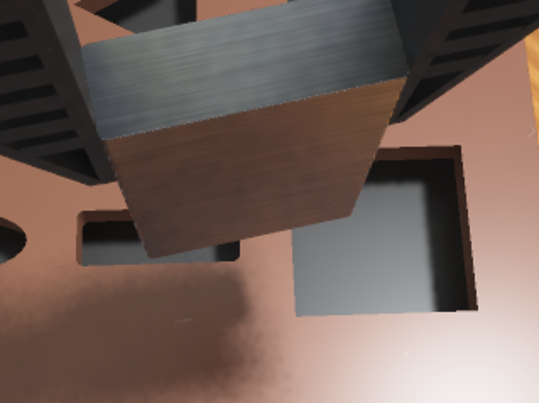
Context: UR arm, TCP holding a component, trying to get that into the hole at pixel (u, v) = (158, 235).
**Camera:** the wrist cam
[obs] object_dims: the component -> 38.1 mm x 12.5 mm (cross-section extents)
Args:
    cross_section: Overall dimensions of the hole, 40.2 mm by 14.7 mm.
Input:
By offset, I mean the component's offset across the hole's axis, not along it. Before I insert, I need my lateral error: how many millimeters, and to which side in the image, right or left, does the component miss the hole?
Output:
18.6 mm, right
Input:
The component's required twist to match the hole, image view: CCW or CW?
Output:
CW
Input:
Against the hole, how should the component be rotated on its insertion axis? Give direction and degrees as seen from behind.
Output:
Clockwise 11°
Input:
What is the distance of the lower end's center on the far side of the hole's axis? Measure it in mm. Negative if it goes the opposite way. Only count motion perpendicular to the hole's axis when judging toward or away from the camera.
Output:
-17.0
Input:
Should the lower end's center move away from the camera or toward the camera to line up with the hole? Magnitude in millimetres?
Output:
Away, 17.0 mm
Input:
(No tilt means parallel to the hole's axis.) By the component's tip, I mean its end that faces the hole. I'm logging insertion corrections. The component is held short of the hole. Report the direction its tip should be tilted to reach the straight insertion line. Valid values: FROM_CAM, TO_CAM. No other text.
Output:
TO_CAM
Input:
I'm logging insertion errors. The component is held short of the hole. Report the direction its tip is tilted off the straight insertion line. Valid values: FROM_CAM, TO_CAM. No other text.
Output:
FROM_CAM
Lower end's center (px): (243, 205)
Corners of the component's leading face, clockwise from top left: (133, 195), (336, 152), (353, 215), (147, 260)
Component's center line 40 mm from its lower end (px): (244, 75)
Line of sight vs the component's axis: 23°
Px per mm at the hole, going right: 4.1
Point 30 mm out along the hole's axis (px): (140, 171)
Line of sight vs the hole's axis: 26°
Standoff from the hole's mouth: 42.6 mm
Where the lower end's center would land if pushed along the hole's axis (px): (243, 289)
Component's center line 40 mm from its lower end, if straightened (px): (243, 53)
